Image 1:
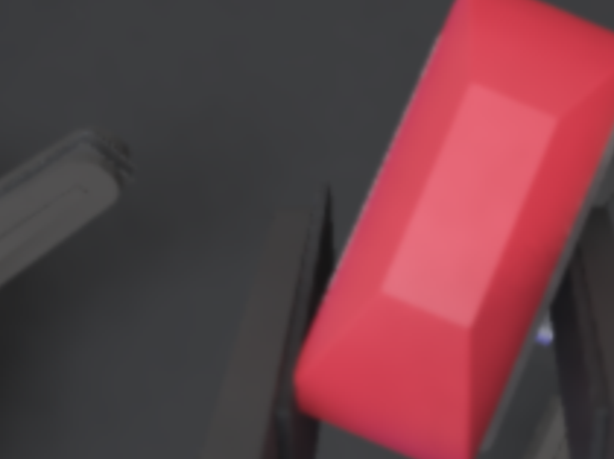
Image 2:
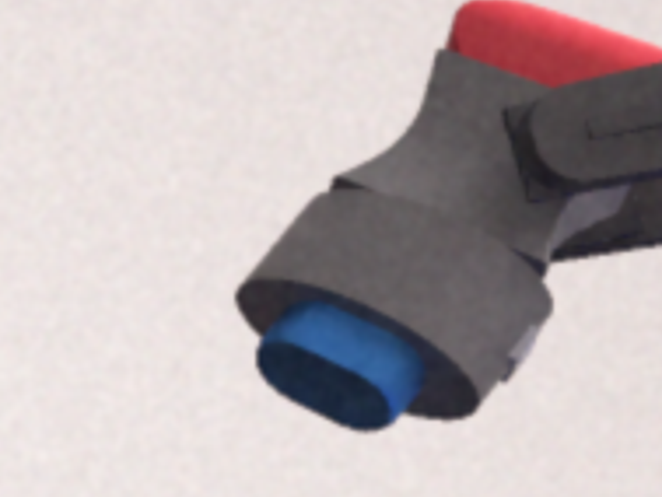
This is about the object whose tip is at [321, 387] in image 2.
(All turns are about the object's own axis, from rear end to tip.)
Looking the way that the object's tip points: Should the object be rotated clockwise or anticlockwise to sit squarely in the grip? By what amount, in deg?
anticlockwise, 23°
